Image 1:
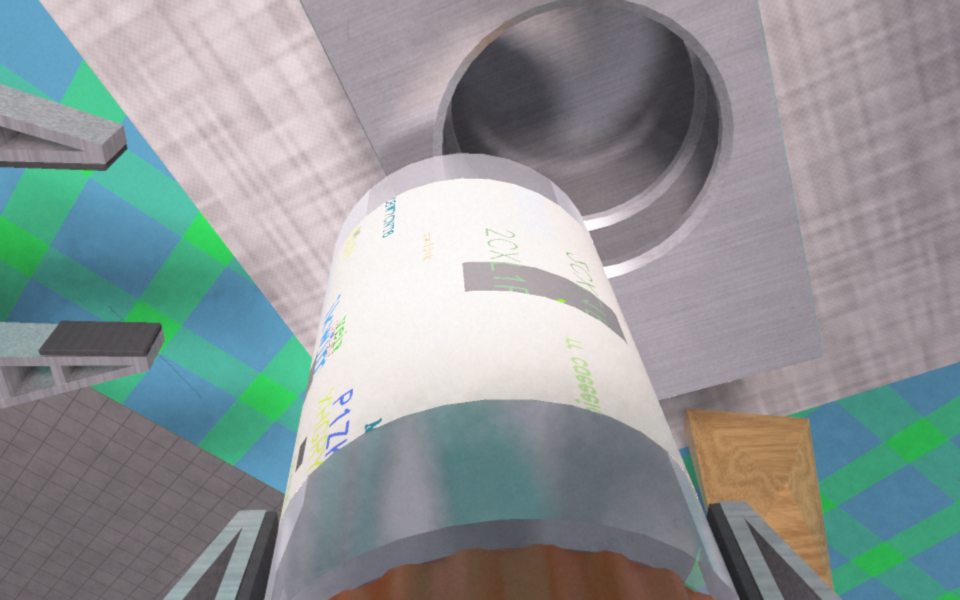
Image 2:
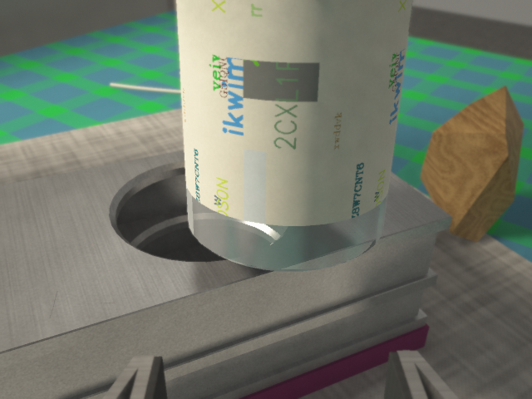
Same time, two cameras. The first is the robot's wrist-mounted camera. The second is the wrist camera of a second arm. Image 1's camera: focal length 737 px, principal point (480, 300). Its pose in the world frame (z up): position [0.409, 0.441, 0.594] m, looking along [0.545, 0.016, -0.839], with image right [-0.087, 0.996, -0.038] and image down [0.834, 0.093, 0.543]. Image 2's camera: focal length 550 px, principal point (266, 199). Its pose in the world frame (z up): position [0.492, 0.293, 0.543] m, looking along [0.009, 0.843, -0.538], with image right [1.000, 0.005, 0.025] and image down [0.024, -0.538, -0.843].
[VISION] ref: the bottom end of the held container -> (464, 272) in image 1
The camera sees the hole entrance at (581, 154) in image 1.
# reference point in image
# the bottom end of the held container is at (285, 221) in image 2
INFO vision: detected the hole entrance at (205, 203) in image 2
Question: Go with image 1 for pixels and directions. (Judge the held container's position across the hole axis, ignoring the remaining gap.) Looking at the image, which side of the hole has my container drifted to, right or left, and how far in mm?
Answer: Left, 28.1 mm

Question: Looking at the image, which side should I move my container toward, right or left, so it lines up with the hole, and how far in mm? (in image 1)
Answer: Right, 28.1 mm

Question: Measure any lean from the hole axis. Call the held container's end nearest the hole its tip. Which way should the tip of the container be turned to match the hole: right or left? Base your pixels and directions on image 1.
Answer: Right

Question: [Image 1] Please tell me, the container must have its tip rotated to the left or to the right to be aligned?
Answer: To the right.

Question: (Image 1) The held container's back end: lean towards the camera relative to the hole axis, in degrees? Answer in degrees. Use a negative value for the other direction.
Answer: 0

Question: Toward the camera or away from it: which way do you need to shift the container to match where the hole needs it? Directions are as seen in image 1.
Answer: Toward

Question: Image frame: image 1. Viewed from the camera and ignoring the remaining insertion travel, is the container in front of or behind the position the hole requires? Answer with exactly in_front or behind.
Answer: behind

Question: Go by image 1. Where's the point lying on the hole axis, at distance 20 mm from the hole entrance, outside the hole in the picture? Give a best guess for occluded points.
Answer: (588, 191)

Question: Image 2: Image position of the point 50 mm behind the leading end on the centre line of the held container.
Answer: (291, 65)

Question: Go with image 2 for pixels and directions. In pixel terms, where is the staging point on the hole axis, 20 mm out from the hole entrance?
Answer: (203, 155)

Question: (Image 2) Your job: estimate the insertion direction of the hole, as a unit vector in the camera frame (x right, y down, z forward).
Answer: [-0.02, 0.84, 0.54]

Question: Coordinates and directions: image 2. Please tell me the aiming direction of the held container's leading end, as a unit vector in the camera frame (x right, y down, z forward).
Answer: [-0.02, 0.89, 0.45]

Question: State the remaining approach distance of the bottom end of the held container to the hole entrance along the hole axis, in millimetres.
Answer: 9.7 mm

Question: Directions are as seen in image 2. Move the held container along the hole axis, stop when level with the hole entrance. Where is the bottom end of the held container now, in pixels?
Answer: (283, 245)

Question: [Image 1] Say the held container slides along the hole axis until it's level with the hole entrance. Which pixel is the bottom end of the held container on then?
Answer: (466, 252)
